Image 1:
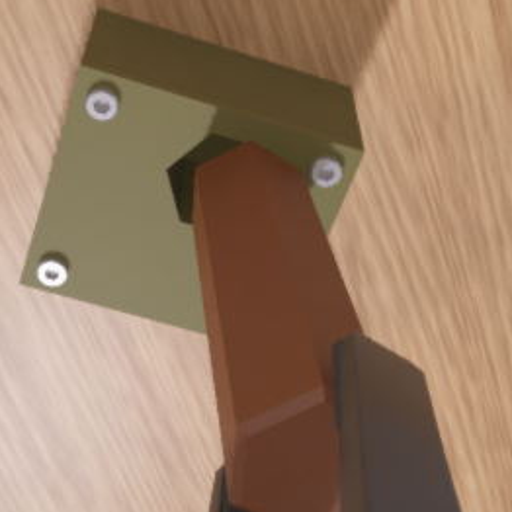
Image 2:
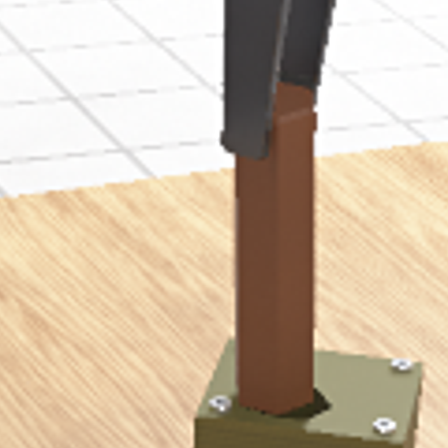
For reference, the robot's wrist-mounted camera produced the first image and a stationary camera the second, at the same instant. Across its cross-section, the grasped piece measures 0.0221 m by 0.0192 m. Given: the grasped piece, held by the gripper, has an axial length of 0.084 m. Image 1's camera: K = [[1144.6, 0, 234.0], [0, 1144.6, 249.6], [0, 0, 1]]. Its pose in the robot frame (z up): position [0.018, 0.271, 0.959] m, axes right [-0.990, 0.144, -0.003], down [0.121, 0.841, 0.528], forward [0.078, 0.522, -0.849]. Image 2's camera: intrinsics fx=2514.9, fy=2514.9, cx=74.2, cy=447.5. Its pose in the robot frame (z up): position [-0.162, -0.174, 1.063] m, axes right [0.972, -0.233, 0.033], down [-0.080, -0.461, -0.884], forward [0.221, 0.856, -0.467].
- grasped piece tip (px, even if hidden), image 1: [245, 194]
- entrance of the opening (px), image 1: [224, 186]
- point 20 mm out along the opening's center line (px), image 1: [223, 243]
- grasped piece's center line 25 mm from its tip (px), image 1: [260, 253]
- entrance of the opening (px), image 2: [289, 401]
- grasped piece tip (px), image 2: [274, 394]
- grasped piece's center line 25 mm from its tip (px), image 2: [274, 311]
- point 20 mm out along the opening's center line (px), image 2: [295, 330]
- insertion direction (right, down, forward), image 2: [-0.03, 0.88, 0.47]
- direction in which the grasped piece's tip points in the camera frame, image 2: [0.05, 0.82, 0.57]
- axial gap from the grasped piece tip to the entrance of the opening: 1.4 mm
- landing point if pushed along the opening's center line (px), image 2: [273, 399]
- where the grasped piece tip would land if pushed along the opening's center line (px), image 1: [245, 191]
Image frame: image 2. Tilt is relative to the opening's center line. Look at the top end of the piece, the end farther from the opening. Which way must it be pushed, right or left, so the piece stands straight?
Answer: Right
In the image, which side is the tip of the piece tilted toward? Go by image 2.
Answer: Right
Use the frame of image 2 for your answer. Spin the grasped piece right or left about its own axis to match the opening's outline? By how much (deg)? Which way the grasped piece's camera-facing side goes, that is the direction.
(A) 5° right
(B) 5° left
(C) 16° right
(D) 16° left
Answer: C
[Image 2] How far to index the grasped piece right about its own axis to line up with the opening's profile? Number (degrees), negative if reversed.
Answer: 16
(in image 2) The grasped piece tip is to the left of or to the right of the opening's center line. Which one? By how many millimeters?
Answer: 4.0 mm left
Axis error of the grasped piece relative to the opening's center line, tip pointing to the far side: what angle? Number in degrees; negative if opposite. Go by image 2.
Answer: 7
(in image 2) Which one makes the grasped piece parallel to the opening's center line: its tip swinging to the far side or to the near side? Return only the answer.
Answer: near side
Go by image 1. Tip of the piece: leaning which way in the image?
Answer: Left
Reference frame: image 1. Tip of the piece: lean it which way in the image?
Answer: Right
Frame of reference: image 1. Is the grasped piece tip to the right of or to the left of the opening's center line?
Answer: right
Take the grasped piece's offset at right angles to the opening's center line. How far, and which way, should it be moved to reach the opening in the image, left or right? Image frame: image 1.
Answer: 3.9 mm left
